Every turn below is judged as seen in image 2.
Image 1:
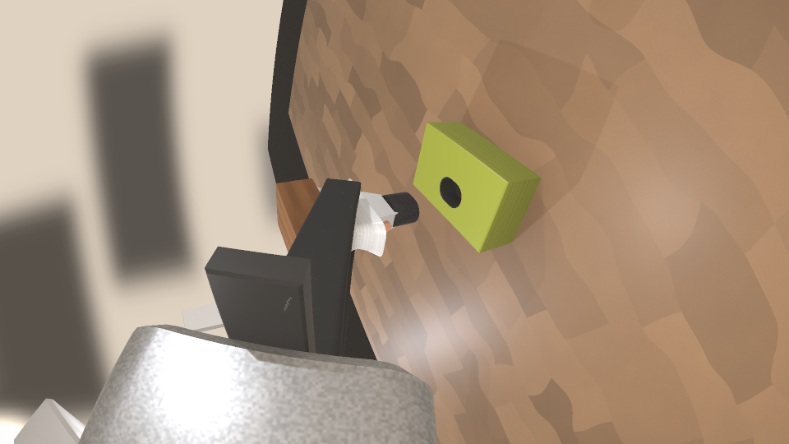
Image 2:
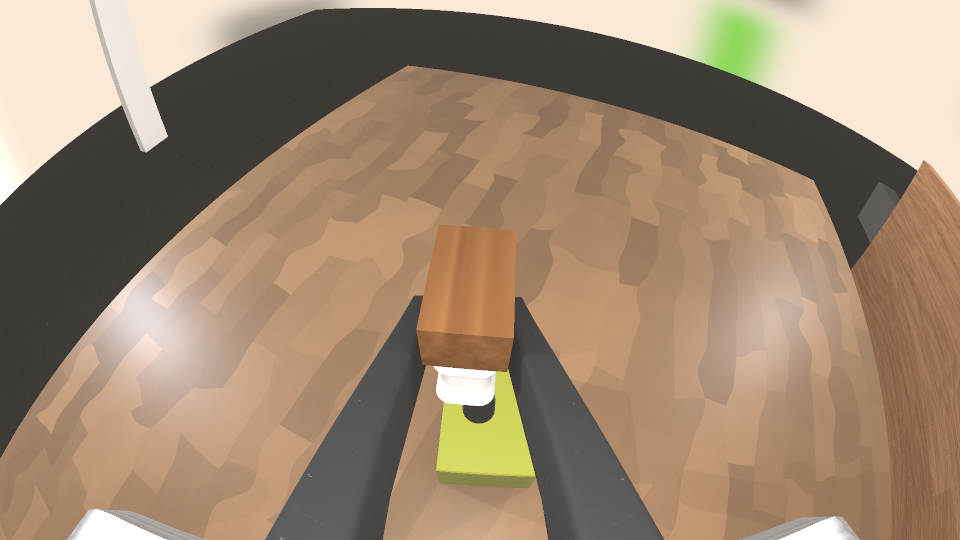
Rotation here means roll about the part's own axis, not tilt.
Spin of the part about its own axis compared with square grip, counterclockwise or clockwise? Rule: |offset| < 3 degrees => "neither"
Clockwise

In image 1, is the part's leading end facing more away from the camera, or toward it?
Away
